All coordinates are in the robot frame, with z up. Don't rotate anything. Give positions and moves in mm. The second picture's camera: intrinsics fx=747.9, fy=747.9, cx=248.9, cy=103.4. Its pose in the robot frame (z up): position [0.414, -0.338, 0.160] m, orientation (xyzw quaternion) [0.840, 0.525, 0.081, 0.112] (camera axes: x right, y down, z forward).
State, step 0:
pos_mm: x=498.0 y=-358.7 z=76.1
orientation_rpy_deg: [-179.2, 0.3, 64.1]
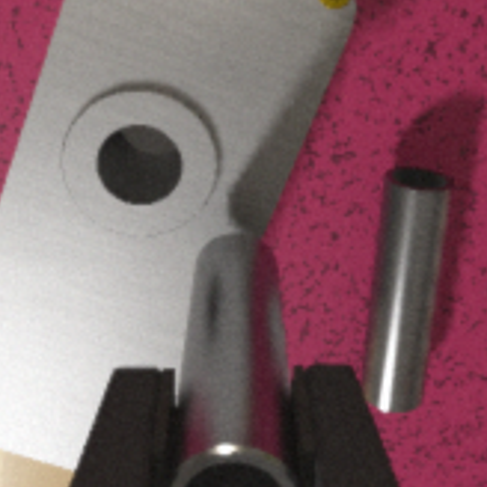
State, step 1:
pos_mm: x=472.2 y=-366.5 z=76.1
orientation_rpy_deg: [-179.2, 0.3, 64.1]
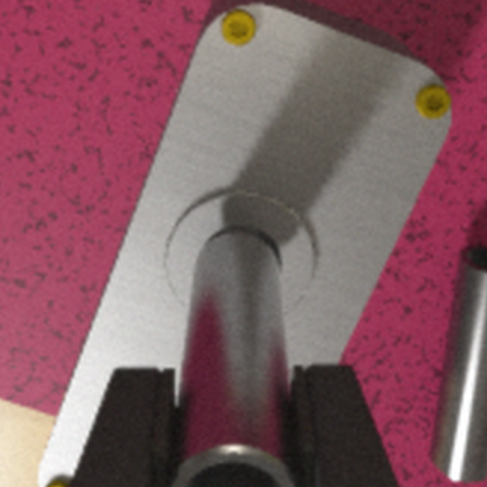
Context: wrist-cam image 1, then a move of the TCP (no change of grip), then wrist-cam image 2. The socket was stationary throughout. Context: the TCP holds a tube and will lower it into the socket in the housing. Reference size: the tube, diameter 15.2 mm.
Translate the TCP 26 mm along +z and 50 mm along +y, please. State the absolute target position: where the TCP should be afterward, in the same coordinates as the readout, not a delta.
x=472.2 y=-316.5 z=102.1
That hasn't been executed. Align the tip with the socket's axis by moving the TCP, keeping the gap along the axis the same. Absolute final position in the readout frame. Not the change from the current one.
x=474.2 y=-366.6 z=76.1
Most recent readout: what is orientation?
[-179.2, 0.3, 64.1]
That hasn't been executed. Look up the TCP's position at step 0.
x=498.0 y=-358.7 z=76.1
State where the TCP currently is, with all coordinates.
x=472.2 y=-366.5 z=76.1
